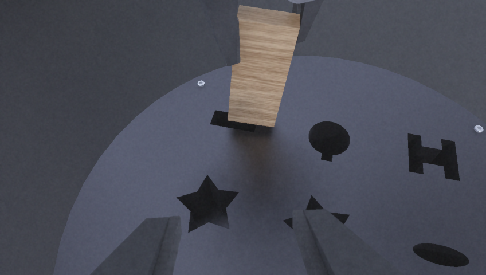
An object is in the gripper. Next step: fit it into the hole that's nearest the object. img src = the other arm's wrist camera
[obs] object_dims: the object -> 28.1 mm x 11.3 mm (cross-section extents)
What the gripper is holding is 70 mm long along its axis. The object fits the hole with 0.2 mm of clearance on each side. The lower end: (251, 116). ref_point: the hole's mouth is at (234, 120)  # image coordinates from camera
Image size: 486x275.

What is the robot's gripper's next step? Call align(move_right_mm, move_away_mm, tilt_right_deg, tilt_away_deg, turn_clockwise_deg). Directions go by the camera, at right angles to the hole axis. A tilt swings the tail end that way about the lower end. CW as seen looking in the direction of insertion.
align(-11.0, 2.4, -7, -3, 7)
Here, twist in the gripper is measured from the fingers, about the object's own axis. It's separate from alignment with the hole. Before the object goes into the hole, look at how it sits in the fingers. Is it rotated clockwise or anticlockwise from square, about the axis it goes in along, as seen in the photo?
It's rotated clockwise from square.
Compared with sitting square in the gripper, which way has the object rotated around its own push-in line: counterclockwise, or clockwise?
It has rotated clockwise, by 31 degrees.
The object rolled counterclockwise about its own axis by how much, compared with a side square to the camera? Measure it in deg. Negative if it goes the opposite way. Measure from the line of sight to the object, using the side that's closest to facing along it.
2
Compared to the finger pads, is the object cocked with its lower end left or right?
left
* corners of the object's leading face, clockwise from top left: (230, 106), (275, 113), (273, 127), (227, 120)
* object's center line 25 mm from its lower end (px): (256, 87)
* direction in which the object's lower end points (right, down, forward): [-0.09, 0.60, 0.80]
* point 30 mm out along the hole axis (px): (231, 88)
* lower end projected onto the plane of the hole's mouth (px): (251, 123)
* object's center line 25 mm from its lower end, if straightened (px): (251, 89)
